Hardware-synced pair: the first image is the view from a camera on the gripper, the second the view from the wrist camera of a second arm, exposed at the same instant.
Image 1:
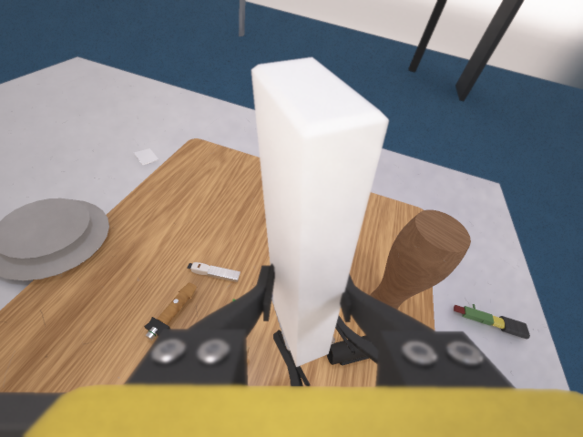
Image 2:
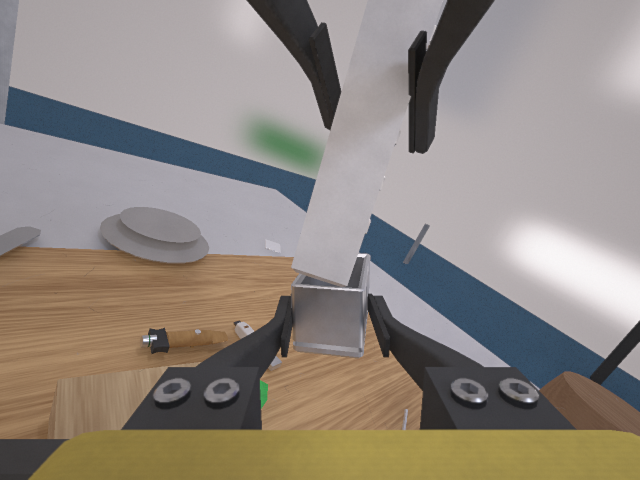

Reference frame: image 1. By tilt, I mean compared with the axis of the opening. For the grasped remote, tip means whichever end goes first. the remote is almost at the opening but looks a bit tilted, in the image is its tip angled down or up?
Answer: its tip is angled down.

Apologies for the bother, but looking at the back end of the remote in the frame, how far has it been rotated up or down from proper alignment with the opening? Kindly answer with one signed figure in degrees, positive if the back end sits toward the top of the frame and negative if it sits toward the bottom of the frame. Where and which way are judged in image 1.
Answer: +9°

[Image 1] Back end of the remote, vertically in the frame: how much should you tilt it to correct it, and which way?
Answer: 9°, down

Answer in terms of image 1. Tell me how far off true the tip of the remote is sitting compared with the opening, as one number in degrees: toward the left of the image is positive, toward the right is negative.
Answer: 14°

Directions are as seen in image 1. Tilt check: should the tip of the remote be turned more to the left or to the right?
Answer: right

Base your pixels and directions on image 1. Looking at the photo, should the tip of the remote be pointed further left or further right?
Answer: It should be pointed further right.

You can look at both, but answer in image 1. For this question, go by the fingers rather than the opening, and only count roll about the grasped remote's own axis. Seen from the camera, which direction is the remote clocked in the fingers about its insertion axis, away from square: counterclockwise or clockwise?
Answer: counterclockwise

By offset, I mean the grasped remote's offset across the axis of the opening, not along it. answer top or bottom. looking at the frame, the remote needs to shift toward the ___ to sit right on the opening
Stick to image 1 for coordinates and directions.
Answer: top

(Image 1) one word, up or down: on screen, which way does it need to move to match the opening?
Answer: up

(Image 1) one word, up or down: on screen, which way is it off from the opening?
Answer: down

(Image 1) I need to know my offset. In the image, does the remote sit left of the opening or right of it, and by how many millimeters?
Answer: Right of it, 2.9 mm

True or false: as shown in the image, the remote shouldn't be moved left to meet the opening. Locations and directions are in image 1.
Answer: False

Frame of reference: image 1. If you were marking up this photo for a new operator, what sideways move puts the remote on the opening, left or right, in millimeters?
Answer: Left, 2.9 mm

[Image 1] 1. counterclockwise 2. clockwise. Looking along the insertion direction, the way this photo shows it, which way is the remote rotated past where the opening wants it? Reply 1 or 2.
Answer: 1

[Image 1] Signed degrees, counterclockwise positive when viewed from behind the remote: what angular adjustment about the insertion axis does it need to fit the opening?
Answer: -3
